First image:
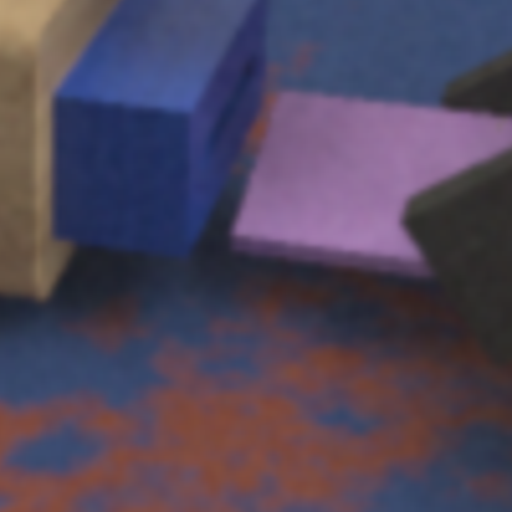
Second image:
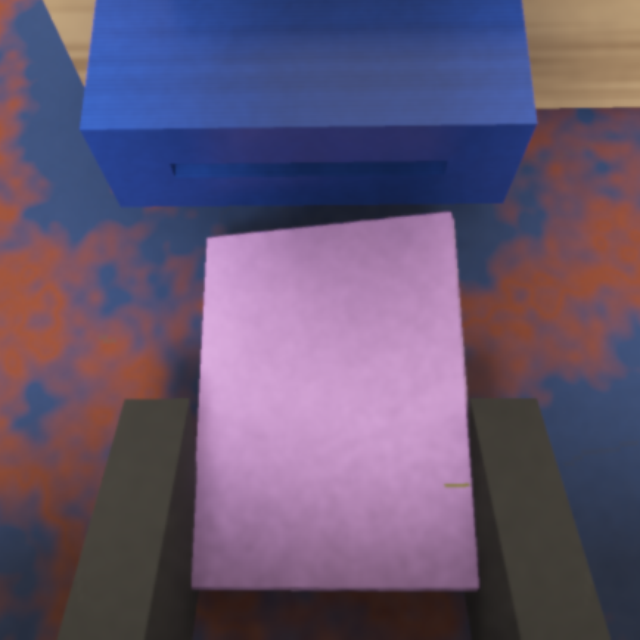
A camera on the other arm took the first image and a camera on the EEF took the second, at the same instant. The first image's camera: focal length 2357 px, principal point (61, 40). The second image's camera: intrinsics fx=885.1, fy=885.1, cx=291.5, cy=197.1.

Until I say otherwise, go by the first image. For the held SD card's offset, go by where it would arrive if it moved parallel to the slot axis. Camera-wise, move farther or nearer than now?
Nearer

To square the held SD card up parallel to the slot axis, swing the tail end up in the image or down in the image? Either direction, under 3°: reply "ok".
ok

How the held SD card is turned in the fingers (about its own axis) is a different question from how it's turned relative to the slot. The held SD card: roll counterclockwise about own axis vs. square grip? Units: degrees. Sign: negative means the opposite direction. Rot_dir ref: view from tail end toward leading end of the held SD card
14

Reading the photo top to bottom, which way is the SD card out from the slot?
Toward the bottom

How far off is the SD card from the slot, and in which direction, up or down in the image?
6 mm down

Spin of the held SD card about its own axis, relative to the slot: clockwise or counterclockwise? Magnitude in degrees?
14° counterclockwise
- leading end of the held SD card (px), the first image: (256, 167)
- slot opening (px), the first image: (230, 107)
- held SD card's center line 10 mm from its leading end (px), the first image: (350, 179)
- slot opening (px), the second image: (308, 169)
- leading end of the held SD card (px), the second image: (327, 227)
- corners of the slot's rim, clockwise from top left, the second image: (169, 163), (448, 160), (444, 174), (174, 177)
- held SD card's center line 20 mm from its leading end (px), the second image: (329, 439)
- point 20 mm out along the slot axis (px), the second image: (308, 390)
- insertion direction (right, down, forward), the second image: [0.01, -0.91, 0.42]
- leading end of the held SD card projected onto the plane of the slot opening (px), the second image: (327, 202)
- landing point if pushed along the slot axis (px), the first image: (231, 164)
